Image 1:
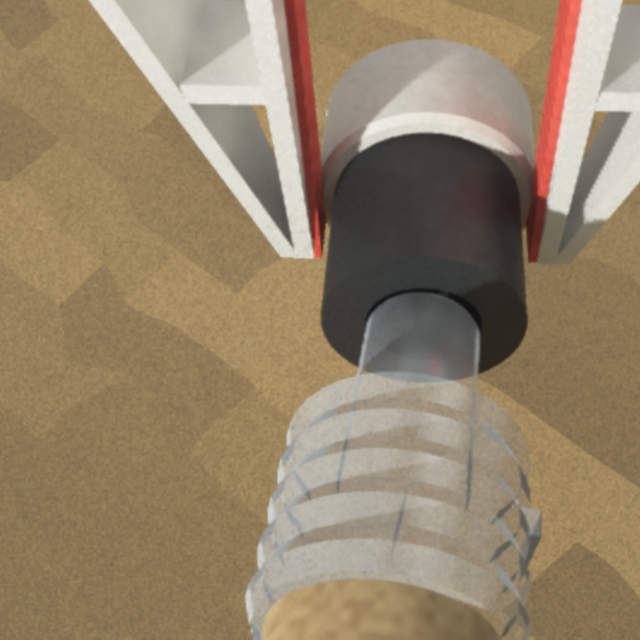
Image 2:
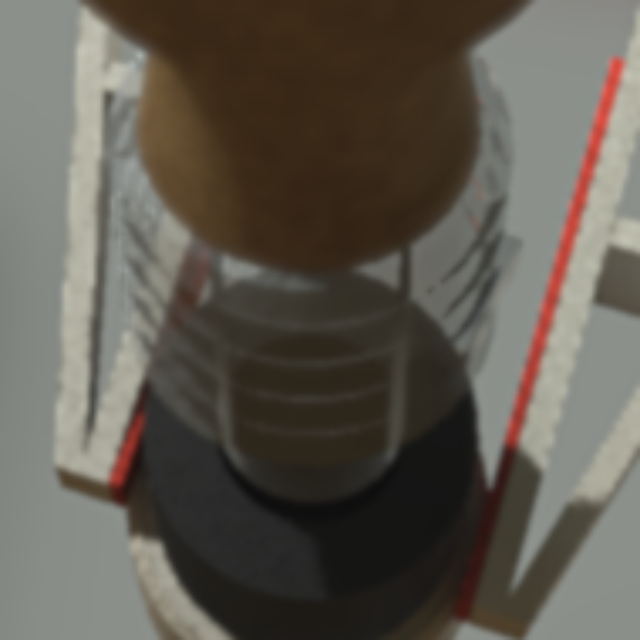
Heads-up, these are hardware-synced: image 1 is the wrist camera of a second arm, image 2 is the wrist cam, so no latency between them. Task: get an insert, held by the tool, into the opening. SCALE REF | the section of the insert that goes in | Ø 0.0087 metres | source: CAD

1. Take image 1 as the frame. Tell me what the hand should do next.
Swing the insert's back end 4 deg to the right and 10 deg further from the camera, pivoting on its tip. Then slide it straight in.
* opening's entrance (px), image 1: [423, 325]
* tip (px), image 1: [423, 333]
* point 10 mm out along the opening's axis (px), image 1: [420, 437]
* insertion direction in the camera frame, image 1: [0.04, -0.79, 0.62]
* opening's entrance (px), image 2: [311, 426]
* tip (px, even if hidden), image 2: [311, 419]
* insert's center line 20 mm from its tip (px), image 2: [309, 198]
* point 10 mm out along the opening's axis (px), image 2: [313, 363]
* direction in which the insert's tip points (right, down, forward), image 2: [0.03, 0.65, 0.76]
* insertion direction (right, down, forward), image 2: [0.01, 0.50, 0.87]
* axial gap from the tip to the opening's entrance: 0.9 mm
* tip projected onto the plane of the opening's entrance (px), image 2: [311, 424]
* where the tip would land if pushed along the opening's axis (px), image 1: [423, 324]
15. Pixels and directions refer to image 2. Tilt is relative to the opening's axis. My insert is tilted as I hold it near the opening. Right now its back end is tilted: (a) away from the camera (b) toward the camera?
a
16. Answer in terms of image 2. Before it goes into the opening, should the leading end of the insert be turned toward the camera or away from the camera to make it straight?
away
